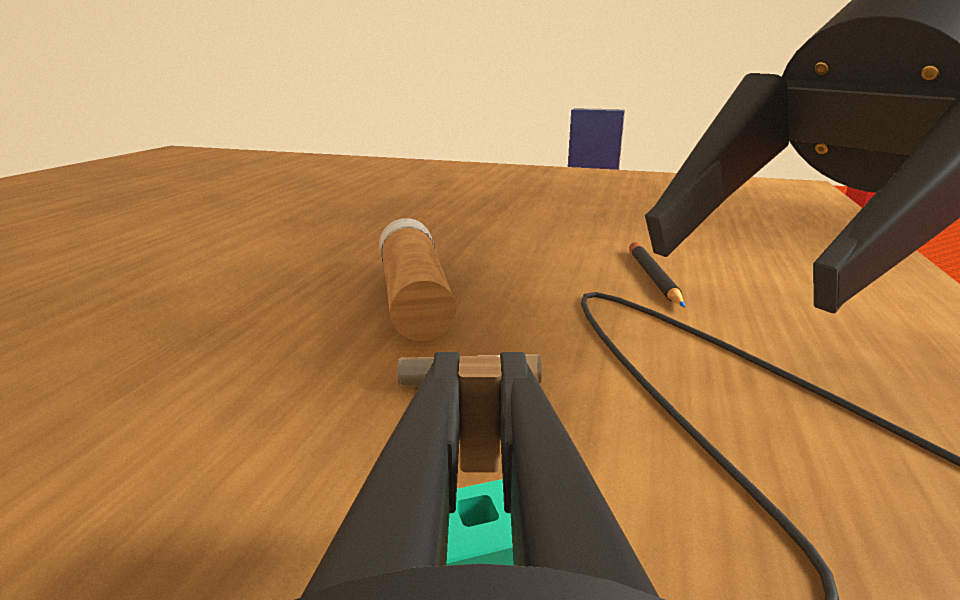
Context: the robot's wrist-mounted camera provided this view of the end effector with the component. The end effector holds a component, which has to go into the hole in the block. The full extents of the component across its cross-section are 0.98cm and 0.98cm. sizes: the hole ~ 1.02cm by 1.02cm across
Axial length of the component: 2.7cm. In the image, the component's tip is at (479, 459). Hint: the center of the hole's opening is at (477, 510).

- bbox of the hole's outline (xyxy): [453, 493, 500, 528]
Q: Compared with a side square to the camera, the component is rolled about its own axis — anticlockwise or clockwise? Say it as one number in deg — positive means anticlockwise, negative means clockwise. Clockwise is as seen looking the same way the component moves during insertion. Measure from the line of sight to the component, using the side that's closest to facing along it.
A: 0
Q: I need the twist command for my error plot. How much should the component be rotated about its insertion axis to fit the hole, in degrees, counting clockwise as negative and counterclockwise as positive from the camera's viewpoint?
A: 17°
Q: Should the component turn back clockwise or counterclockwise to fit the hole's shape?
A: counterclockwise
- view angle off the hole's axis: 47°
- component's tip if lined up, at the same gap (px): (477, 453)
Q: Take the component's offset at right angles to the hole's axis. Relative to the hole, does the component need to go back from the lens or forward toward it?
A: Back from the lens, 2 mm.
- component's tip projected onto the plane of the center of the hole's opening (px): (479, 516)
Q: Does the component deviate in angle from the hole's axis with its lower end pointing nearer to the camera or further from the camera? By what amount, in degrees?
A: 0°
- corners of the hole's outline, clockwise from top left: (453, 501), (489, 493), (500, 519), (464, 528)
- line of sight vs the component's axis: 51°
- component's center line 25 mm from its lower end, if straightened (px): (480, 373)
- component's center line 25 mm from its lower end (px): (479, 373)
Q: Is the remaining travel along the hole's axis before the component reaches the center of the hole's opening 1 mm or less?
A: no
